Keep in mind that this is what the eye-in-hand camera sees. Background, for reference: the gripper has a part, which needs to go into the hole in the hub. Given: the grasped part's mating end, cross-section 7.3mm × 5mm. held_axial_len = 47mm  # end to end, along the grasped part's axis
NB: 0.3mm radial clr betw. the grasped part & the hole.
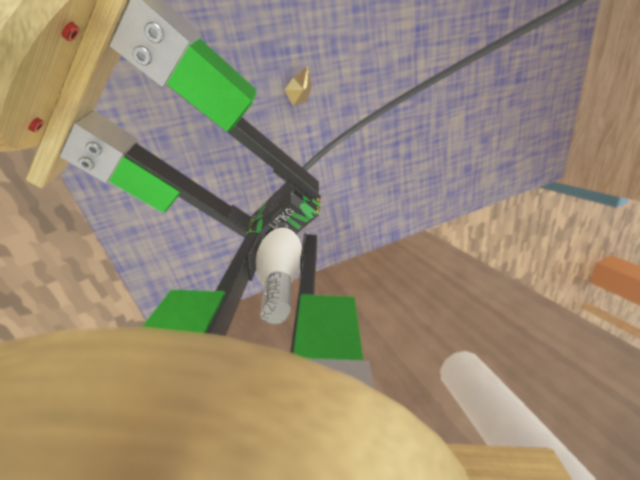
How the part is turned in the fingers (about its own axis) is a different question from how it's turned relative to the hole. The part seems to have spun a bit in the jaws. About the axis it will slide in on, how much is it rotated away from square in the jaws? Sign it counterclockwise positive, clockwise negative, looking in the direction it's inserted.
-25°
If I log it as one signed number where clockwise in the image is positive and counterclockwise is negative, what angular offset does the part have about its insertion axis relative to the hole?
-17°
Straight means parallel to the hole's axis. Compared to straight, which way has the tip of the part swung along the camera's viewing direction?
Away from the camera
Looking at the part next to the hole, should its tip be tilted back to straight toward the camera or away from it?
Its tip should be tilted back toward the camera.
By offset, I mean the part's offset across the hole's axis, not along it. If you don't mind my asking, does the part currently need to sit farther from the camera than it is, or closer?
farther
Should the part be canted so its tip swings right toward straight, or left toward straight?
Right
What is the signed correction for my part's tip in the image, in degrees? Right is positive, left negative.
4°
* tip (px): [280, 228]
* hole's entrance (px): [272, 235]
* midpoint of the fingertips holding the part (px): [283, 243]
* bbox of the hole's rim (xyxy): [264, 228, 281, 241]
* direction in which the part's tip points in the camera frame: [-0.07, -0.56, 0.83]
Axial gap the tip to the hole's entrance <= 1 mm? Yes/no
yes
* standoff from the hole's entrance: 0.7 mm
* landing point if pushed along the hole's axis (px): [281, 227]
